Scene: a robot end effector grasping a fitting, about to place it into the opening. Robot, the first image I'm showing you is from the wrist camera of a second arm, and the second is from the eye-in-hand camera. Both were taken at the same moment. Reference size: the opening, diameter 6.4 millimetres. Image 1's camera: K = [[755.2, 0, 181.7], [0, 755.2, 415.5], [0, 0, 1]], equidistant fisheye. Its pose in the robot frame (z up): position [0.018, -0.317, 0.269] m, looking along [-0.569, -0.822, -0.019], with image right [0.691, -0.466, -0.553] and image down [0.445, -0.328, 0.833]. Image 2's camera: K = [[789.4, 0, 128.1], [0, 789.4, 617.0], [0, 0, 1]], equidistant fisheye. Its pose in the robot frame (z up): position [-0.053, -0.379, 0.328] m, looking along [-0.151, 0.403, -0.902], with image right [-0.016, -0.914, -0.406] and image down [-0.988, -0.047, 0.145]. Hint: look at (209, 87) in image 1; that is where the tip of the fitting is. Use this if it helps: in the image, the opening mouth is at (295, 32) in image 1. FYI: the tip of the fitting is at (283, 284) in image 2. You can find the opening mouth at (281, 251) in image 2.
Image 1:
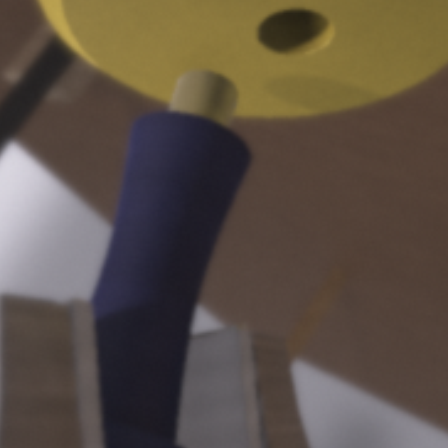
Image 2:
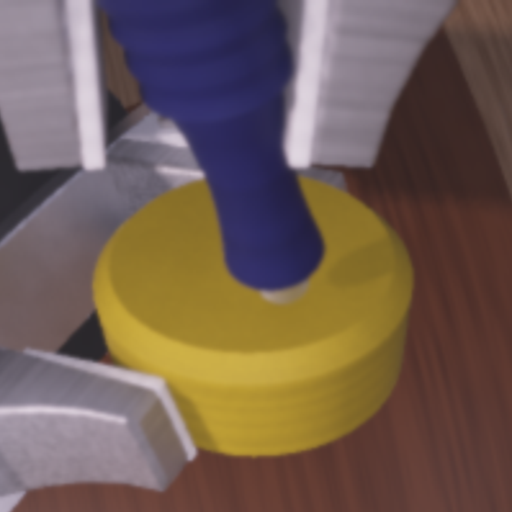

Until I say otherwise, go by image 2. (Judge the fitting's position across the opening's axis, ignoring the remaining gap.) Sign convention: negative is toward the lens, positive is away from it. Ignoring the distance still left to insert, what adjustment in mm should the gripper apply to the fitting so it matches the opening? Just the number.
9
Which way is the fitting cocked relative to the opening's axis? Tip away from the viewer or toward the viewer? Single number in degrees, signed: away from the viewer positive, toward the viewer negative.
12
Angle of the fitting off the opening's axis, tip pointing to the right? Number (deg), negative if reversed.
8
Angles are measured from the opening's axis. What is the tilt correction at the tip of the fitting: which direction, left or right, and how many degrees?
Left, 8°
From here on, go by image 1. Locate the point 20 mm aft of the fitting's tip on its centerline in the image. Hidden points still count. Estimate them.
(148, 288)
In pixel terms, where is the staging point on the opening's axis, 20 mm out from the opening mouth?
(310, 242)
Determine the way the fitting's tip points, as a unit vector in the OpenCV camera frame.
[0.25, -0.95, 0.16]
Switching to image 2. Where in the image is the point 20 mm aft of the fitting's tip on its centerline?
(247, 164)
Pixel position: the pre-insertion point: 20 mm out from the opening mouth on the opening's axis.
(273, 112)
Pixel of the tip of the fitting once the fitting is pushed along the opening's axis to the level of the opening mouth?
(284, 300)
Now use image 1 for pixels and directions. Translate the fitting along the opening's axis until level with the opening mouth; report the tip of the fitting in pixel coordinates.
(208, 64)
